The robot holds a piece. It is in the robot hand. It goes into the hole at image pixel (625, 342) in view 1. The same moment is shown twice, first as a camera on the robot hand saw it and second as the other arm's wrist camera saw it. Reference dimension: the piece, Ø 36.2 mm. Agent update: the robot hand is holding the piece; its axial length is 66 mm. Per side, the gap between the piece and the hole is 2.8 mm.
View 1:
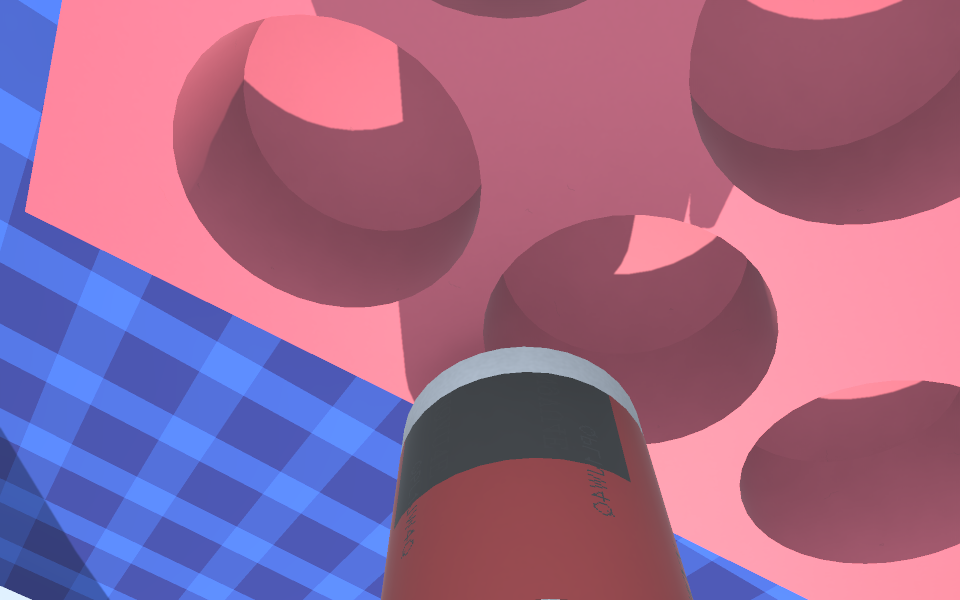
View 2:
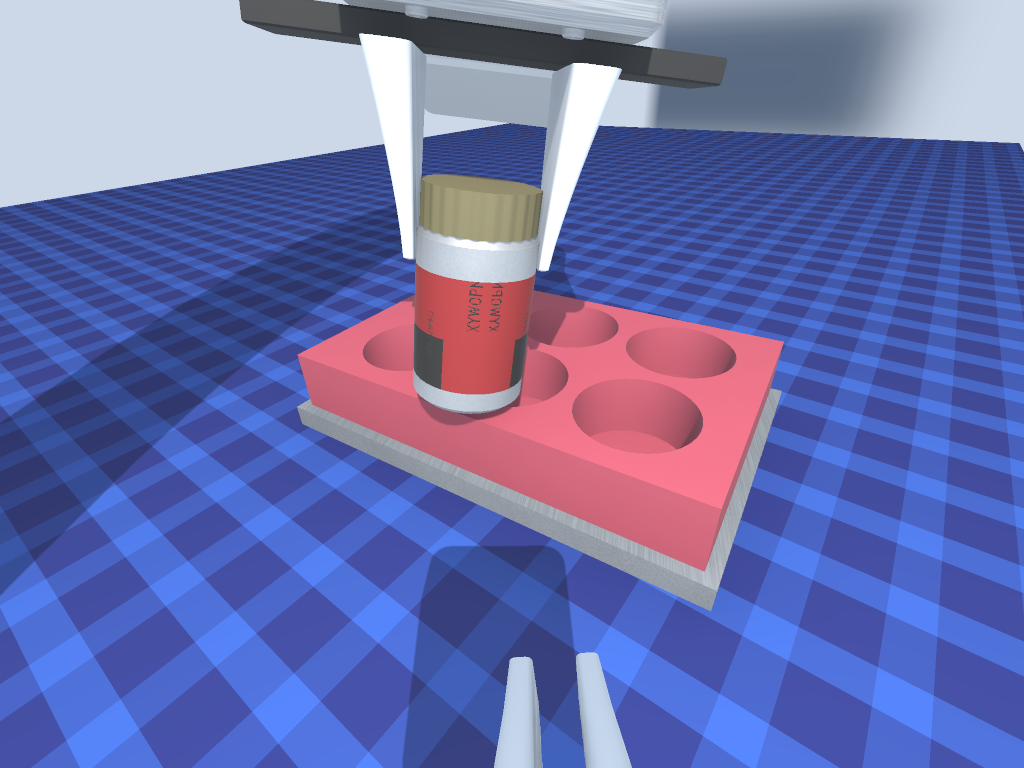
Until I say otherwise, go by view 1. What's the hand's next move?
Swing the piece's rear end 7.8° left and 4.3° to the far side, pivoting on its leading end. Move the piece 15.1 mm right and 15.9 mm to the near side. Then guide it straight in.
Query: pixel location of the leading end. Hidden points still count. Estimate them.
(520, 436)
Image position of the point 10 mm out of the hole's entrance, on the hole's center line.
(628, 388)
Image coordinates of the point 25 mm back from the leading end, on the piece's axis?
(531, 568)
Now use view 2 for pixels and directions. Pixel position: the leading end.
(467, 388)
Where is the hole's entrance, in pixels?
(512, 374)
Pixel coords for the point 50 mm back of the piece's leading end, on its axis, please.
(478, 241)
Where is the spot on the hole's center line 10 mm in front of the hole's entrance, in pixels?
(511, 351)
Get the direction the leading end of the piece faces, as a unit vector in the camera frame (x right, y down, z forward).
[-0.11, 0.88, 0.47]
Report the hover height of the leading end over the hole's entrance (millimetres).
4.4 mm
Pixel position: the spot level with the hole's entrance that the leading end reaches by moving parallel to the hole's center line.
(468, 399)
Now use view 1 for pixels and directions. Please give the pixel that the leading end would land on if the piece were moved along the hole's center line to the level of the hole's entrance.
(523, 416)
